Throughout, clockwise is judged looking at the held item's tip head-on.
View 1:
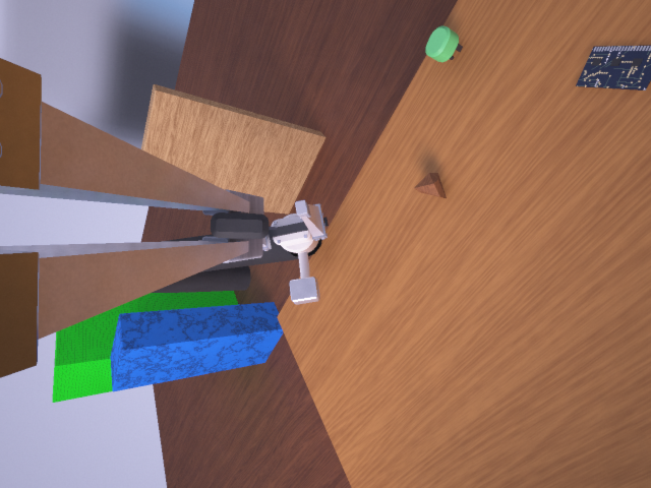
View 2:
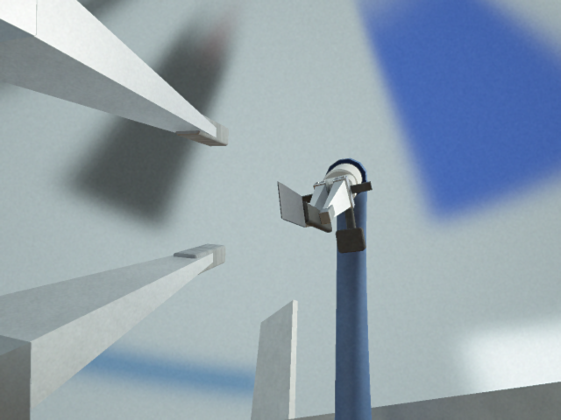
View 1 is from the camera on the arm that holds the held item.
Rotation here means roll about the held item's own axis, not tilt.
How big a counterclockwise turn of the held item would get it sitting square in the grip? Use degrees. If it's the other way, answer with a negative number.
0.0
